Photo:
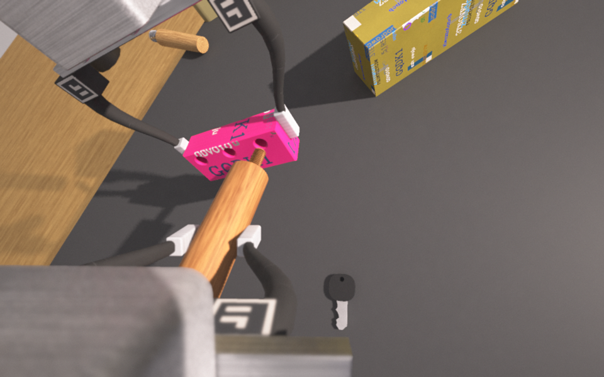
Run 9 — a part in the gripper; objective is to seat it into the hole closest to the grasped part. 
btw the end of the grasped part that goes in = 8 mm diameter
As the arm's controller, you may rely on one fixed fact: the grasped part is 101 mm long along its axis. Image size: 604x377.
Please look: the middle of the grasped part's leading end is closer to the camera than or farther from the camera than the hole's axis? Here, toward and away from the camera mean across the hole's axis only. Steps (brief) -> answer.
Tip at (260, 151), hole at (260, 144)
Gap along the axis ≈ 8.4 mm
Pushed straight in, it lands at (262, 142)
Its miss has a component of 1.6 px closer to the camera
Scale that way ≈ 1.03 px/mm
Offset = 1.6 / 1.03 = 1.6 mm
Final answer: closer
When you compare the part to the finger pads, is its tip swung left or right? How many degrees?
13° right
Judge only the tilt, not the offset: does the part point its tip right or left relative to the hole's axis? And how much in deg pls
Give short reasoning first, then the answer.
Tip at (260, 151)
50 mm back along its center line: (230, 214)
If it were straight, that would be at (245, 217)
The difference has a component of 14.6 px left
At about 1.85 px/mm, that's 14.6 / 1.85 = 7.9 mm
Its tail end leans asin(7.9 / 50) = 9° that way, so its tip points right
Final answer: 9° right
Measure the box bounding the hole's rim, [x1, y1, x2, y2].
[254, 139, 266, 148]
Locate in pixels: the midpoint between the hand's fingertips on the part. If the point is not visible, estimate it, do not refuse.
(224, 232)
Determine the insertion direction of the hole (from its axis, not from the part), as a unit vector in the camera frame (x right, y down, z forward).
[0.08, -0.81, 0.59]
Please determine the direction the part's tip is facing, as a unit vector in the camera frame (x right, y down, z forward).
[0.24, -0.77, 0.59]
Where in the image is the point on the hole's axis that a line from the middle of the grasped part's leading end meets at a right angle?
(258, 153)
